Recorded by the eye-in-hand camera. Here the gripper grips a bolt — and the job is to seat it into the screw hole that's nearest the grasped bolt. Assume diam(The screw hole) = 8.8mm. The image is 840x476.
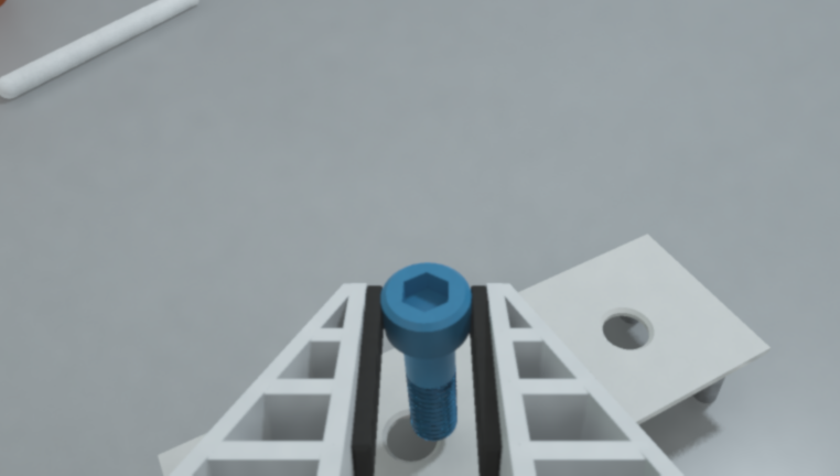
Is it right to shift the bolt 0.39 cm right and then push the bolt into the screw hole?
No. That move goes the wrong way. Shift the bolt 0.39 cm left. Then push it straight in.
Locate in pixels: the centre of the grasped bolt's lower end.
[434, 420]
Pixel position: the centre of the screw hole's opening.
[411, 435]
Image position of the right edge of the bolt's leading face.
[457, 418]
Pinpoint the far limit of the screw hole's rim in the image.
[410, 412]
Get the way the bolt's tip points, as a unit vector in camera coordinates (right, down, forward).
[0.04, 0.73, 0.68]
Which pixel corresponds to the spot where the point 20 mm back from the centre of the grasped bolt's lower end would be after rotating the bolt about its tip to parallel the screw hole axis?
[430, 349]
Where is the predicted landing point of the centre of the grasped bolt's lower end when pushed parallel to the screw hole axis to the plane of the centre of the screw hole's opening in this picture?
[434, 433]
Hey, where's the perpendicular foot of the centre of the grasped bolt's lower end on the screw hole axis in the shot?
[410, 422]
